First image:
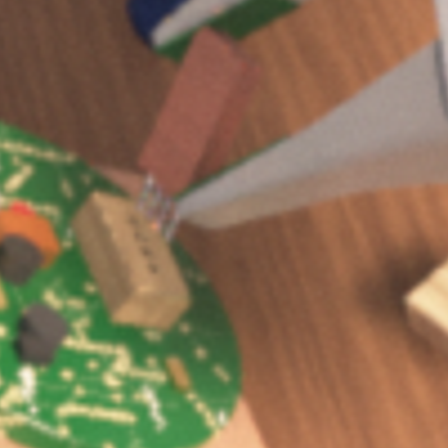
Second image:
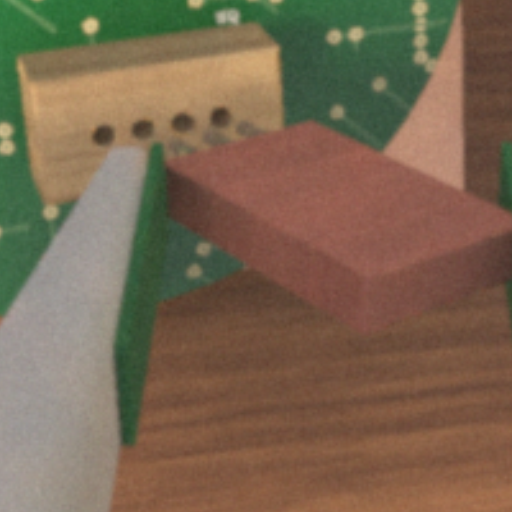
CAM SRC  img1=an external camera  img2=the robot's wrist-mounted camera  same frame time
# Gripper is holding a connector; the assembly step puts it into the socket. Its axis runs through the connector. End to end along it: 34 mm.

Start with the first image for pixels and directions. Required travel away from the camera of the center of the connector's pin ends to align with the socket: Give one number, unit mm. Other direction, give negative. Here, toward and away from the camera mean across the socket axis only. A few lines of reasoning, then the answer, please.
The first image: tip at [152, 224], socket at [143, 244]
The second image: tip at [191, 140], socket at [163, 127]
Let g be the gap along the axis, d the offset away from the first image's camera, and s the offset to the right in the first image
s ≈ -1.0 mm
In the first image it looks 3.7 mm out along the axis: 0.85 g + 0.53 d = 3.7
In the second image it looks 2.2 mm out along the axis: 0.41 g + 0.85 d + 0.33 s = 2.2
Solving: g = 3.6 mm, d = 1.3 mm
So: -1.3
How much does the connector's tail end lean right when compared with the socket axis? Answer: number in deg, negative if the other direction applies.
-13
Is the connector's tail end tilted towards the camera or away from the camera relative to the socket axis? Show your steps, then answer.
If it were straight, the connector would be seen about 58° from end-on
It's seen about 73° from end-on
Its tail end leans 73 - 58 = 15° away from the camera, so its tip points towards the camera
So: away
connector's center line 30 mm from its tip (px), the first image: [223, 66]
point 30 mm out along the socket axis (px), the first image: [239, 123]
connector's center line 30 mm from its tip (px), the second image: [415, 258]
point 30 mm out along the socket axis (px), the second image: [255, 272]
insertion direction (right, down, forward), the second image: [-0.31, -0.34, 0.89]
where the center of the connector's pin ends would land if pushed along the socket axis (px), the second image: [182, 127]
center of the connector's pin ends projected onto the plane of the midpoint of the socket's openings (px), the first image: [141, 237]
